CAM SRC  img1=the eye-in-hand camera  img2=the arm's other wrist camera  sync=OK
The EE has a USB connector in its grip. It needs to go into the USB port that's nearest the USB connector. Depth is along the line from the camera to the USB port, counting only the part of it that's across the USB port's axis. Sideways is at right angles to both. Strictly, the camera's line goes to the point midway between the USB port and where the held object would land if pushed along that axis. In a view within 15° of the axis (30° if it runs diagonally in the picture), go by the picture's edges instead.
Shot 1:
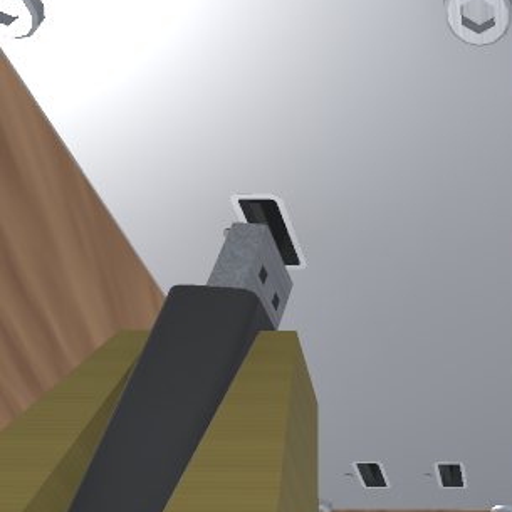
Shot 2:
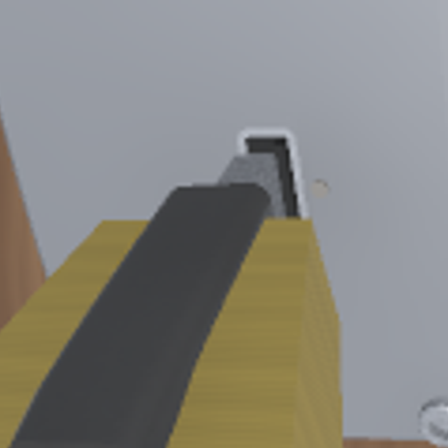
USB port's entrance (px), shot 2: [274, 188]
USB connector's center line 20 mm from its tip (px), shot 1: [216, 382]
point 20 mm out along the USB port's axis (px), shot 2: [210, 288]
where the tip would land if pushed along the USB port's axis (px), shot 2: [274, 188]
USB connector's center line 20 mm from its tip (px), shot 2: [209, 307]
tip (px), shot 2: [263, 204]
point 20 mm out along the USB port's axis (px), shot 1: [234, 354]

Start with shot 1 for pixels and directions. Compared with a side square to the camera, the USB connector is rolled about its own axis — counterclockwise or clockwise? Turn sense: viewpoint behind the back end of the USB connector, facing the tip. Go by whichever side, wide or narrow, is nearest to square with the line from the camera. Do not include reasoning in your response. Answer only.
counterclockwise

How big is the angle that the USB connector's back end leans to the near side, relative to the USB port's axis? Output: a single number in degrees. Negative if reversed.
-2.9
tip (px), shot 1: [264, 254]
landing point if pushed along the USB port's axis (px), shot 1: [270, 234]
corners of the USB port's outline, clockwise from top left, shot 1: [236, 198], [275, 199], [301, 265], [266, 264]
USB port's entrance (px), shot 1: [270, 233]
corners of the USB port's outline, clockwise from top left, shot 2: [244, 136], [287, 135], [304, 238], [263, 237]
